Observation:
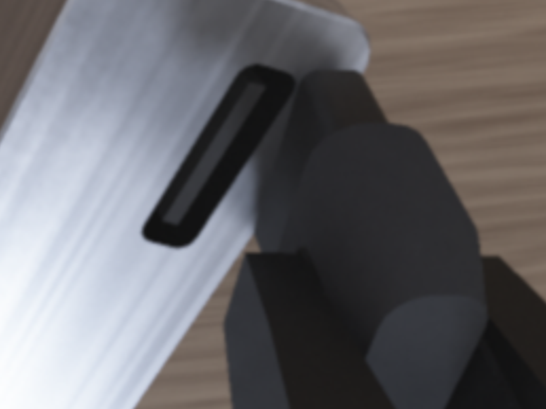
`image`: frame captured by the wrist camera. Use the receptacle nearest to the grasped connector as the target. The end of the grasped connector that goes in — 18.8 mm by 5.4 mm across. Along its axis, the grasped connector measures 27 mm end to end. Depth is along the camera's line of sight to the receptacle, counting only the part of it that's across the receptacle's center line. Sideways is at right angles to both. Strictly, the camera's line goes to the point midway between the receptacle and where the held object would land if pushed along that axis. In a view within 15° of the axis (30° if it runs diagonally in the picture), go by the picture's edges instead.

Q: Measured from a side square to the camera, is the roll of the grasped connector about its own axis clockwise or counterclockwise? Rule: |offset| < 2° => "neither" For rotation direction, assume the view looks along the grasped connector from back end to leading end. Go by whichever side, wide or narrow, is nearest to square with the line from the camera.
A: Clockwise
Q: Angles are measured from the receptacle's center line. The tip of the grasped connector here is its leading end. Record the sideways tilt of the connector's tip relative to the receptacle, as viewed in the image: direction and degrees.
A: Right, 7.6°
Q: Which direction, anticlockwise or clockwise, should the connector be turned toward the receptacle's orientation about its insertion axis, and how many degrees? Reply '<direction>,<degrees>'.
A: clockwise,20.1
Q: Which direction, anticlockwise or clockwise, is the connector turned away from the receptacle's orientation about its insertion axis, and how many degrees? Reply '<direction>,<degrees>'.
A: anticlockwise,20.1
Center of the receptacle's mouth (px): (215, 161)
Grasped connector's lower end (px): (305, 159)
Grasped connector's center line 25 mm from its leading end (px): (398, 365)
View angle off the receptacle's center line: 40.1°
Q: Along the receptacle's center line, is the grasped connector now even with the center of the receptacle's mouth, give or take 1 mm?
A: Yes
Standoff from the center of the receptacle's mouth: 1 mm
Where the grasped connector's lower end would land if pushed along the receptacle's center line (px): (301, 152)
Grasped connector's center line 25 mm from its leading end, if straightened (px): (444, 347)
